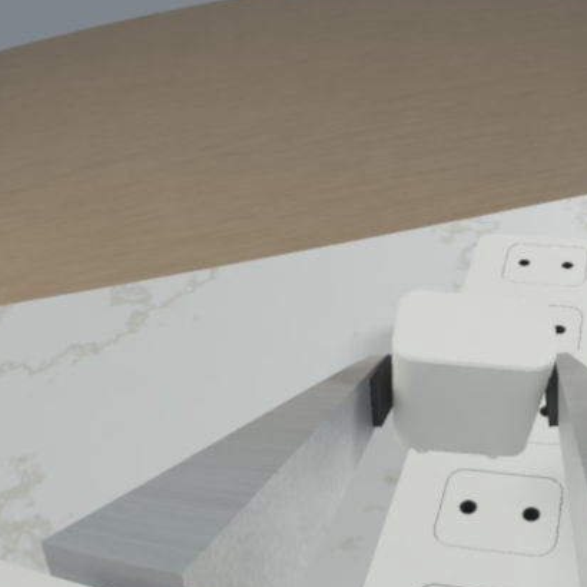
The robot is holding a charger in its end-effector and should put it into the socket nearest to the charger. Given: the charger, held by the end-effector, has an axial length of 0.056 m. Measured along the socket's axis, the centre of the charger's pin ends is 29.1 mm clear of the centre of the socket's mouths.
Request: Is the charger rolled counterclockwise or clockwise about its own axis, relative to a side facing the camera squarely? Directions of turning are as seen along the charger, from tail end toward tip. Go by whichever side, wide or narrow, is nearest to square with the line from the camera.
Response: Counterclockwise
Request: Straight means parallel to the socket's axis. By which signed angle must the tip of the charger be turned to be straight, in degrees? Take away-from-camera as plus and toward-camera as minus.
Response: -11.5°
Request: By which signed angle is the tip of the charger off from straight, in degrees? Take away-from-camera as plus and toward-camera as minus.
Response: +11.5°
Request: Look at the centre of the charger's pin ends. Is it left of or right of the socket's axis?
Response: Left
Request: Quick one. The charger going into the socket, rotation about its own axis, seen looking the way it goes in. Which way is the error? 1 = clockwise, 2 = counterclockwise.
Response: 2
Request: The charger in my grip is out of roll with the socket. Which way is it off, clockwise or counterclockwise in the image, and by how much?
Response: Counterclockwise, by 8.8°.
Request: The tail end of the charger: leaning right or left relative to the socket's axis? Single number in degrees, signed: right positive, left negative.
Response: 7.6
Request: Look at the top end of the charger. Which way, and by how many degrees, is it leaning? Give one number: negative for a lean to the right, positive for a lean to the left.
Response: -7.6°
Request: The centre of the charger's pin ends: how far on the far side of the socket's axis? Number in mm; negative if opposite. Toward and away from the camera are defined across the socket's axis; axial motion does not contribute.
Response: 2.5
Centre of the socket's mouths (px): (499, 510)
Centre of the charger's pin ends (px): (456, 450)
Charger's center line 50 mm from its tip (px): (473, 345)
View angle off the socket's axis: 32.3 deg
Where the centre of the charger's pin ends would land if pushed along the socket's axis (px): (464, 507)
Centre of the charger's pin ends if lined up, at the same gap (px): (495, 454)
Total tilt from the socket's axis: 13.8 deg
